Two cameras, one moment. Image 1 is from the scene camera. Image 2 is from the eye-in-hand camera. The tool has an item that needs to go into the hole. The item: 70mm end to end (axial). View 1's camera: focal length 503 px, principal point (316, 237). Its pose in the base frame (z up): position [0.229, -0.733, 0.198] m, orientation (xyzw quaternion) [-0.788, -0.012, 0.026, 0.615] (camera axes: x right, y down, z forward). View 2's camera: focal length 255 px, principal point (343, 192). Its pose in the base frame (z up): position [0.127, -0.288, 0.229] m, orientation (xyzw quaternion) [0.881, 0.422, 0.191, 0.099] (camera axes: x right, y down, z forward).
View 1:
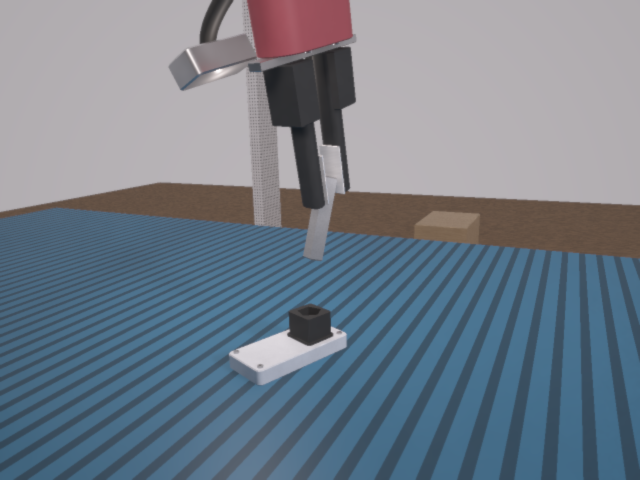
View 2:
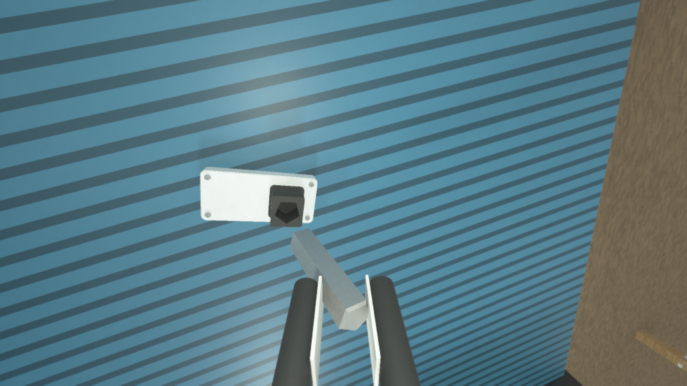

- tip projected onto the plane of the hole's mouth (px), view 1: (314, 308)
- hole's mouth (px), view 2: (287, 212)
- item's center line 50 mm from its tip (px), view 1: (324, 200)
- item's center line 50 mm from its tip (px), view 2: (336, 288)
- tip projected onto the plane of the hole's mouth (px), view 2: (295, 211)
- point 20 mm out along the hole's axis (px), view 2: (289, 223)
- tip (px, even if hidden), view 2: (301, 238)
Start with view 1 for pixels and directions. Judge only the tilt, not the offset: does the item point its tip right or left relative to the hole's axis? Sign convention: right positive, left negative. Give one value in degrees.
-12
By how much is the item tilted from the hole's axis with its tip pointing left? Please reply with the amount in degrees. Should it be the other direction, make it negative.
12
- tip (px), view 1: (313, 259)
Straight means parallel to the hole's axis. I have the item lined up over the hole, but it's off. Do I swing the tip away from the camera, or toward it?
Away from the camera.
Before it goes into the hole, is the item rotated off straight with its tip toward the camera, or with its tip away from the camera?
It's rotated with its tip toward the camera.
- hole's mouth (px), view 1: (309, 311)
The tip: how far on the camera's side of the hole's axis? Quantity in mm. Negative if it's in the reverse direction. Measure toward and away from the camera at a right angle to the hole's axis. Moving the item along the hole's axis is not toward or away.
-4.7
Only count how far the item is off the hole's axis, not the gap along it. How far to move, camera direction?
4.7 mm toward the camera.
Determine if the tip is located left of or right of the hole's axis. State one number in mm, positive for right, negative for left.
4.6
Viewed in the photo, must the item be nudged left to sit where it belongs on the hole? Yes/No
Yes
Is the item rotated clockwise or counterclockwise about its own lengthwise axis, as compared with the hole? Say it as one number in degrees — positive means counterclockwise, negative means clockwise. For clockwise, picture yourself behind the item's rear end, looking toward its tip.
10
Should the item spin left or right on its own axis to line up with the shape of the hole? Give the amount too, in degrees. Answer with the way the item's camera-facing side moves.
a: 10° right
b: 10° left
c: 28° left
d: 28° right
b
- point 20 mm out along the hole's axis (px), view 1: (308, 288)
